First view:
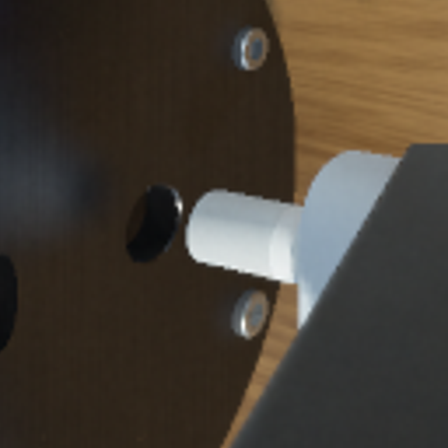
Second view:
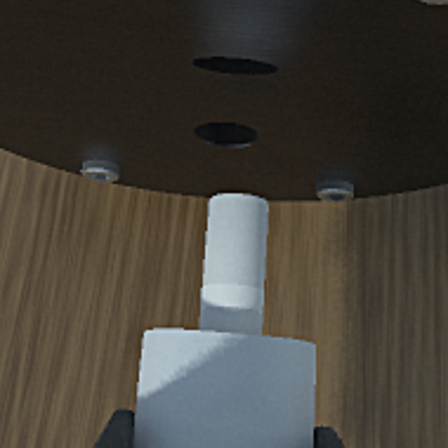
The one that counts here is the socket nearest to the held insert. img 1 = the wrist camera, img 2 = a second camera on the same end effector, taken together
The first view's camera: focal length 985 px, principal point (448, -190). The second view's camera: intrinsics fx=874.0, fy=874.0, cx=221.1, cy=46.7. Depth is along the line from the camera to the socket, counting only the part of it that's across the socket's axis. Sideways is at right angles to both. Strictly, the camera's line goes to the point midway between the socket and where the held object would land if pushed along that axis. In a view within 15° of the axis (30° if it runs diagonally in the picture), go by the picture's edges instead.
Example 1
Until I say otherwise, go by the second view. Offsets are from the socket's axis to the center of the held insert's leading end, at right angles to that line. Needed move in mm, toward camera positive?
-1.4 mm
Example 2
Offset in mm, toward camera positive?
1.4 mm
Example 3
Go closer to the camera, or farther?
Farther.
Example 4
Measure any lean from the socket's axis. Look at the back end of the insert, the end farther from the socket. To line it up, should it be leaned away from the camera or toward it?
Toward it
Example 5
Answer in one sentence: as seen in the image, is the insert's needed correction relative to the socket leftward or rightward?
Its needed correction is leftward.
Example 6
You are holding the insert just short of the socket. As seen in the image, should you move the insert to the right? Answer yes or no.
No
